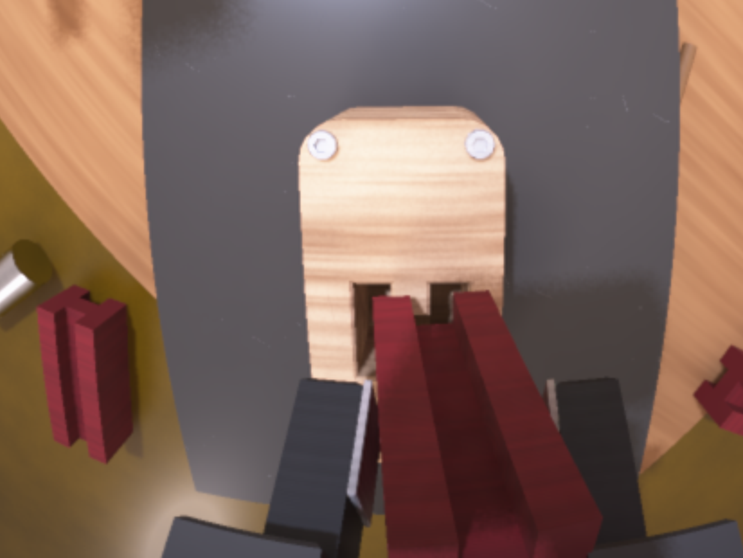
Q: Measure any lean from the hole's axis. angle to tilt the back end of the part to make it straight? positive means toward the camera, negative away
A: +4°
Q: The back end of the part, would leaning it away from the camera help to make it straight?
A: No
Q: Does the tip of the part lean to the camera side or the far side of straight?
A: It leans to the camera side, by 4°.
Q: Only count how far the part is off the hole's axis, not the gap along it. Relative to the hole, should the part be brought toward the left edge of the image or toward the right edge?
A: It should be brought toward the left edge.
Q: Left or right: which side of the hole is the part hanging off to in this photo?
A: right
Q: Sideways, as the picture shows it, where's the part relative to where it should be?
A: Too far right
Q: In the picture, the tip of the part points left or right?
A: left
